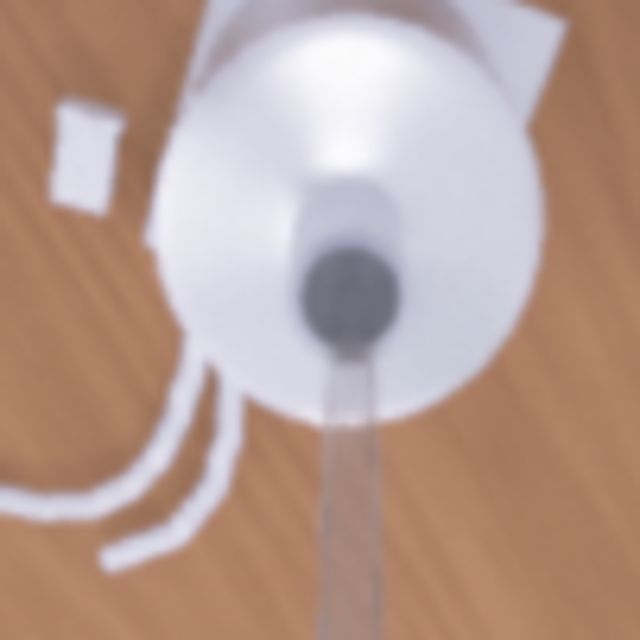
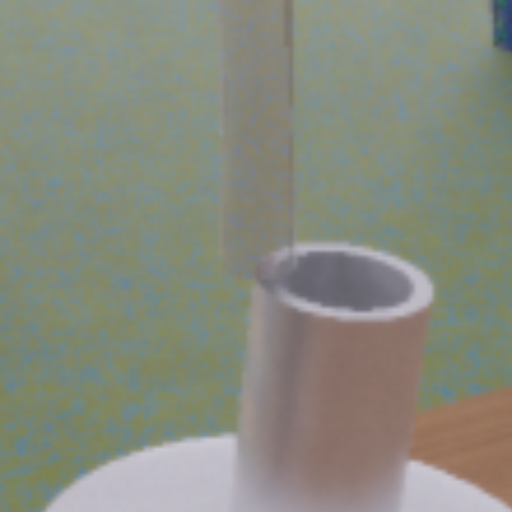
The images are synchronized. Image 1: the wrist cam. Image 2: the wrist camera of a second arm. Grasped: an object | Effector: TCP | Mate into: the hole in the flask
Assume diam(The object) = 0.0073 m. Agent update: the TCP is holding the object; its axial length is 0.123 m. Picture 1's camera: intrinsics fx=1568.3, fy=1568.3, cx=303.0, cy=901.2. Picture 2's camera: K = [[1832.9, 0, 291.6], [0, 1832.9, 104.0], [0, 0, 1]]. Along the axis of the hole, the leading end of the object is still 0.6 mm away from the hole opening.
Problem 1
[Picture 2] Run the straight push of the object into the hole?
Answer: Not yet. Swing the object's rear end 7° right, pivoting on its leading end. Move the object 8.7 mm right. Then guide it straight in.

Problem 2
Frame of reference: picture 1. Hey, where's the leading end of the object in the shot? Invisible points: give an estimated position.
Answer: (350, 364)

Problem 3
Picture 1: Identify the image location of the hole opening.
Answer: (350, 299)

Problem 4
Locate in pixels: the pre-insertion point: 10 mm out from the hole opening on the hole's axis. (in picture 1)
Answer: (350, 321)

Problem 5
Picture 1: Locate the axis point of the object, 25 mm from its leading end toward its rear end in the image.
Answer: (350, 449)

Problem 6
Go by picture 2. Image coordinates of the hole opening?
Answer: (344, 280)

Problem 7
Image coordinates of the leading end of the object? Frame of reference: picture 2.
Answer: (258, 265)

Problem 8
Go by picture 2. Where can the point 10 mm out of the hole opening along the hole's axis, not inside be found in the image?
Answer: (355, 187)

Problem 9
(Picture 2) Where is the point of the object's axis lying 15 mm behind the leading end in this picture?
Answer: (256, 124)

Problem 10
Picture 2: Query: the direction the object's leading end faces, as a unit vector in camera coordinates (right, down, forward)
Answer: [0.01, 0.95, 0.31]

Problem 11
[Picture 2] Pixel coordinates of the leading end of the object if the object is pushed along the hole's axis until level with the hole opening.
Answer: (258, 271)

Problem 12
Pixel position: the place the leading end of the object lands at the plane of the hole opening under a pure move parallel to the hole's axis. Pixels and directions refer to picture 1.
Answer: (350, 362)
